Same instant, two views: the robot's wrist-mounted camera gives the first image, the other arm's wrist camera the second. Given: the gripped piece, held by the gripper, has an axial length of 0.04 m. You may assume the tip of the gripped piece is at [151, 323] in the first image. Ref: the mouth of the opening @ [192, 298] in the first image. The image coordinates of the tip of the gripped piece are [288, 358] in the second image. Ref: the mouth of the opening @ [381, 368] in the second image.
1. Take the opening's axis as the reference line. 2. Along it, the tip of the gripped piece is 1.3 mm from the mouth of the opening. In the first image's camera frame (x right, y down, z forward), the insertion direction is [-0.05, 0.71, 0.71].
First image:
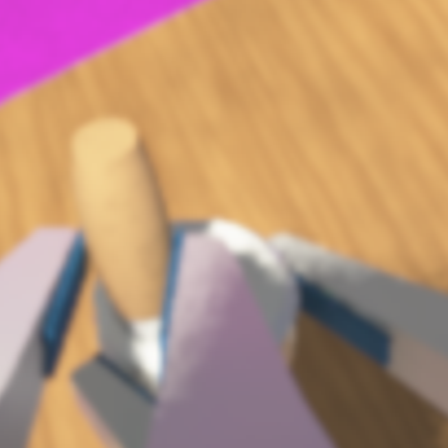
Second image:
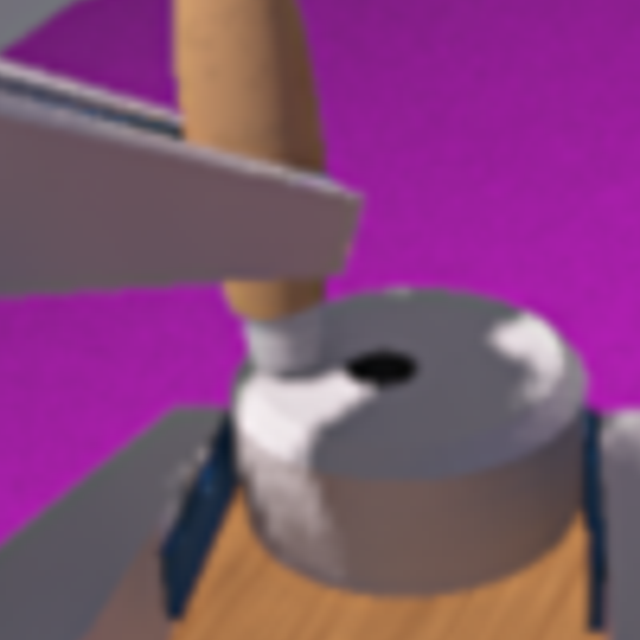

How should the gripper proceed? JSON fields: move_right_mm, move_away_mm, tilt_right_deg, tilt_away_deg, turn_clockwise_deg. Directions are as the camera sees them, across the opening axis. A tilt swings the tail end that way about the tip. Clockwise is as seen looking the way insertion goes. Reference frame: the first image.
{"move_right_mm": 6.8, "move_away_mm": 6.1, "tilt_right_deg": 8, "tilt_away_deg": -1, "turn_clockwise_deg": 0}
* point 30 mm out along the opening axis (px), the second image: [367, 80]
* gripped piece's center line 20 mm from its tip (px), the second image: [258, 163]
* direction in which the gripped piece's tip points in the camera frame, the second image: [0.08, 0.92, 0.38]
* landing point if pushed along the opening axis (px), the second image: [289, 369]
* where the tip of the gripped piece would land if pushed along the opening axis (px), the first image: [152, 327]
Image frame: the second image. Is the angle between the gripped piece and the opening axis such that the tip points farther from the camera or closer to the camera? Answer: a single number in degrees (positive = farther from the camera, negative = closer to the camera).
-7
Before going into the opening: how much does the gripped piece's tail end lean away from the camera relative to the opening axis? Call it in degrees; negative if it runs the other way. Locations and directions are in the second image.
7
